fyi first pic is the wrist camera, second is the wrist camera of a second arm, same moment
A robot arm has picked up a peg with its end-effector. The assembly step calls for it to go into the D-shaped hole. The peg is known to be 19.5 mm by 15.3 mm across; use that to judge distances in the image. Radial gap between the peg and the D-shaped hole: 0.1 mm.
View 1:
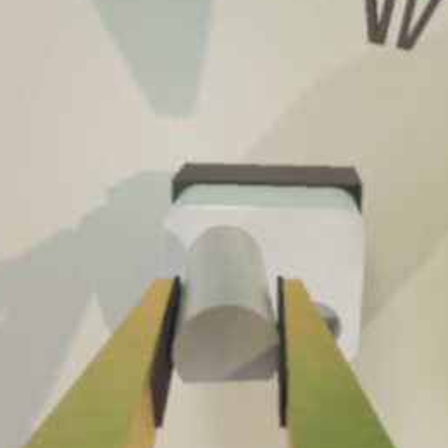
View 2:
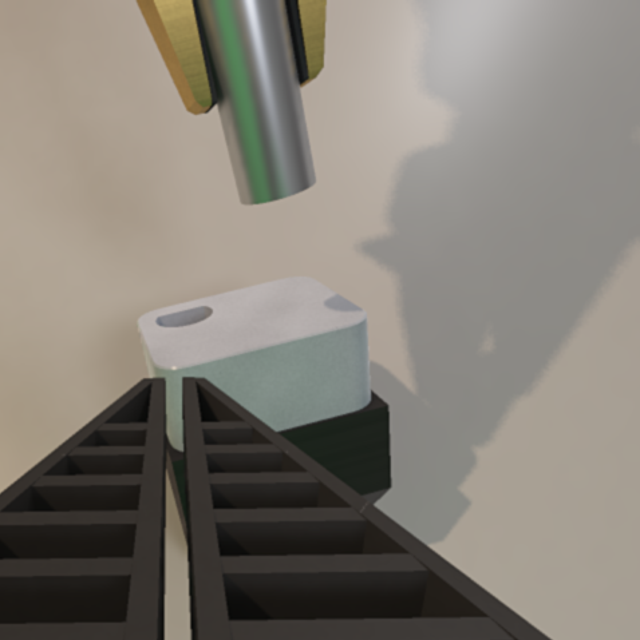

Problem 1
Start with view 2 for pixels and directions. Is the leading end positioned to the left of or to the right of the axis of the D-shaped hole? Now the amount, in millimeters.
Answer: Right, 32.2 mm

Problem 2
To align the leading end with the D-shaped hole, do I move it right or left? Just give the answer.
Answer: Left

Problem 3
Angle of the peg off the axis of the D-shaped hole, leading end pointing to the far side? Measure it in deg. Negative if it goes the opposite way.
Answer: 2

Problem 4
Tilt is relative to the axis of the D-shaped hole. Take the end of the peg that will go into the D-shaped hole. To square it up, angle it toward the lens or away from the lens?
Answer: Toward the lens

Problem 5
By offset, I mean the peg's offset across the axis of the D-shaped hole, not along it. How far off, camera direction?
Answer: 31.4 mm too close to the camera.

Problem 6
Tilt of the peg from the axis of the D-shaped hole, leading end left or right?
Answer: Right

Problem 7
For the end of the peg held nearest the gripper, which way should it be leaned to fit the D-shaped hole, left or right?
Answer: right

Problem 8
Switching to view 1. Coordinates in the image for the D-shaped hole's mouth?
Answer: [311, 328]

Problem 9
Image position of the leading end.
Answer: [224, 261]

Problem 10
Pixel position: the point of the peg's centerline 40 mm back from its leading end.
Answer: [226, 333]

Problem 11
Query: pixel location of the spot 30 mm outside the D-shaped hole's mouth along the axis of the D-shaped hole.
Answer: [315, 376]

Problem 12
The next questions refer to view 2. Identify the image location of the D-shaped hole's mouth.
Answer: [184, 316]

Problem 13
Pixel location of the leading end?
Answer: [277, 191]

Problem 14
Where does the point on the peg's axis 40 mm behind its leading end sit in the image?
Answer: [240, 12]

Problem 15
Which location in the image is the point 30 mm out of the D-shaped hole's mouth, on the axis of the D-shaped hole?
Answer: [166, 227]

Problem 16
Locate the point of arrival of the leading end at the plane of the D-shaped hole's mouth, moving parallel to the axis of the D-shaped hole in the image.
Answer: [293, 334]

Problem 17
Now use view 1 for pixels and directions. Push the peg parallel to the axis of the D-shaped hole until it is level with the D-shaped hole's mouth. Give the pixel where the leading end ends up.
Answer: [237, 217]

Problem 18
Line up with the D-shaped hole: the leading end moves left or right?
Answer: Right

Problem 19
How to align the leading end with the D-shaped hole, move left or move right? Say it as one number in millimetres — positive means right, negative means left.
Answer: 25.9
